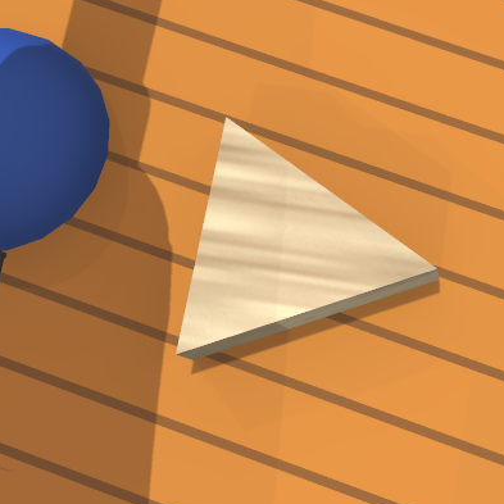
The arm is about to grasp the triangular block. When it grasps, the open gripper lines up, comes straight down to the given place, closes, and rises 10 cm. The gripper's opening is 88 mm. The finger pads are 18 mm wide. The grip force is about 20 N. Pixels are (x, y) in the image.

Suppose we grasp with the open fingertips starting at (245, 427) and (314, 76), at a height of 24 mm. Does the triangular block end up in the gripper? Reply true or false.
false
